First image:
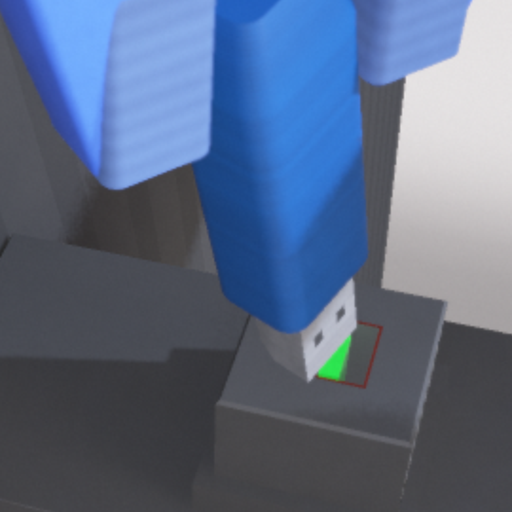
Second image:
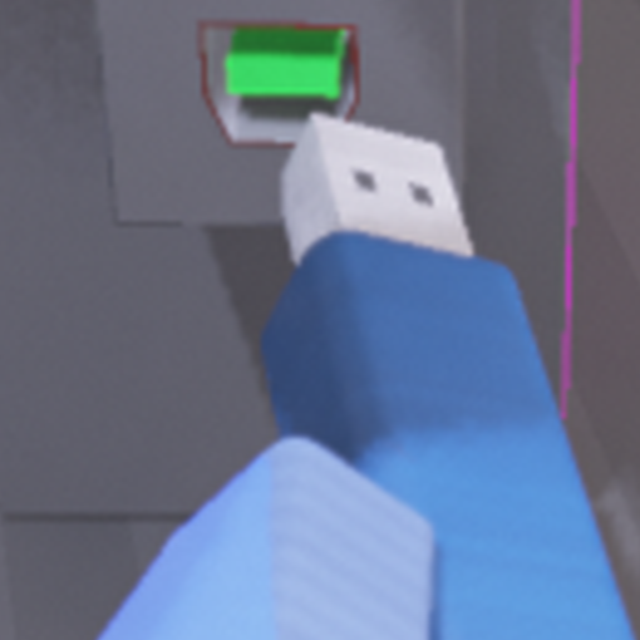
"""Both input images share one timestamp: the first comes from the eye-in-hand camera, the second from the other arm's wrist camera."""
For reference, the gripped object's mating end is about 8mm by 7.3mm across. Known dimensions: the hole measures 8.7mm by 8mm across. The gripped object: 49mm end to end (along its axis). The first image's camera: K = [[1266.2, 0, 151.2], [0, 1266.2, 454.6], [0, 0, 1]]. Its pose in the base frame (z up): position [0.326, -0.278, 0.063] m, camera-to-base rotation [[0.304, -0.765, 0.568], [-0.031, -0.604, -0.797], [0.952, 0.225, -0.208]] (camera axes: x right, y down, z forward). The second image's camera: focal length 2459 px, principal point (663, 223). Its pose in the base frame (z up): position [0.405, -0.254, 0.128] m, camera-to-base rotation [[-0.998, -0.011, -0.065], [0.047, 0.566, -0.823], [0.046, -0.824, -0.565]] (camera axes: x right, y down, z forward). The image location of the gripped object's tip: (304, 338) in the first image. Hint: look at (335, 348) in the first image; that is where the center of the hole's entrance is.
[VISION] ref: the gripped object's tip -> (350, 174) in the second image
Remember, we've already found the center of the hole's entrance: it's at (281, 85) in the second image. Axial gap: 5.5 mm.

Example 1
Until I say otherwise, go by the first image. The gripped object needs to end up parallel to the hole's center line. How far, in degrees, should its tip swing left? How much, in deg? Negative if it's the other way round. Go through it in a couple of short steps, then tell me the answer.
Tip at (304, 338)
30 mm back along its center line: (276, 148)
If it were straight, that would be at (327, 98)
The difference has a component of 43.7 px left
At about 12.0 px/mm, that's 43.7 / 12.0 = 3.6 mm
Its back end leans asin(3.6 / 30) = 7° that way, so its tip points right
Answer: +7

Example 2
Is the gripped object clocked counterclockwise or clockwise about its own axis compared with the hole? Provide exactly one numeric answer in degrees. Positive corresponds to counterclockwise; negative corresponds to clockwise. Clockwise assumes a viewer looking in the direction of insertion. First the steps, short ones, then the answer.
Across its tip, its midline runs from (280, 365) to (328, 311)
Matched to the hole, that would run from (295, 371) to (313, 306)
So it's rolled about 25° clockwise
Answer: -25

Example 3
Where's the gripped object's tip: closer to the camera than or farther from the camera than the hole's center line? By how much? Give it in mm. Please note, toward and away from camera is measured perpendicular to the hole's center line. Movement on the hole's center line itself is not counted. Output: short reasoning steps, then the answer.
The first image: tip at (304, 338), hole at (335, 348)
The second image: tip at (350, 174), hole at (281, 85)
Let g be the gap along the axis, d the offset away from the first image's camera, and s the offset to the right in the first image
s ≈ -3.3 mm
In the first image it looks 0.7 mm out along the axis: 0.67 g + 0.74 d + 0.01 s = 0.7
In the second image it looks 4.8 mm across the axis (right is positive): -0.95 d - 0.31 s = 4.8
Solving: g = 5.5 mm, d = -4.0 mm
Answer: closer, 4.0 mm

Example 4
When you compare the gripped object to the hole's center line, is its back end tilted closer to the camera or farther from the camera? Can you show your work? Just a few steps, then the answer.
If it were straight, the gripped object would be seen about 43° from end-on
It's seen about 32° from end-on
Its back end leans 43 - 32 = 11° closer to the camera, so its tip points farther from the camera
Answer: closer

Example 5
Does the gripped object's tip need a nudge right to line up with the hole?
yes

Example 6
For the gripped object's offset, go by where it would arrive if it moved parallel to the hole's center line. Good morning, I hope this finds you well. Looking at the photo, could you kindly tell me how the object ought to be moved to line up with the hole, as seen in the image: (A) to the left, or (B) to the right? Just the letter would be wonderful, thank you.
B

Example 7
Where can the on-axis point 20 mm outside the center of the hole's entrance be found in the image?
(353, 208)

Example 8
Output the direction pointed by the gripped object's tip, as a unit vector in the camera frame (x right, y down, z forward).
[0.18, 0.44, 0.88]

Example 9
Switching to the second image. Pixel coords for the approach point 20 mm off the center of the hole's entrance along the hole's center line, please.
(250, 281)

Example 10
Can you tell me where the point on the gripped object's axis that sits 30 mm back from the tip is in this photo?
(450, 544)

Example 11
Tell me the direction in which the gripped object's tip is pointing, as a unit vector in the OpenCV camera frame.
[-0.26, -0.63, 0.73]

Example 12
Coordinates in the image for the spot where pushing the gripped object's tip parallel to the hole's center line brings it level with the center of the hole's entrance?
(356, 125)

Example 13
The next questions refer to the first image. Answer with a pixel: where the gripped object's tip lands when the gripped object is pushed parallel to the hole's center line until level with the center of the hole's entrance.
(301, 373)
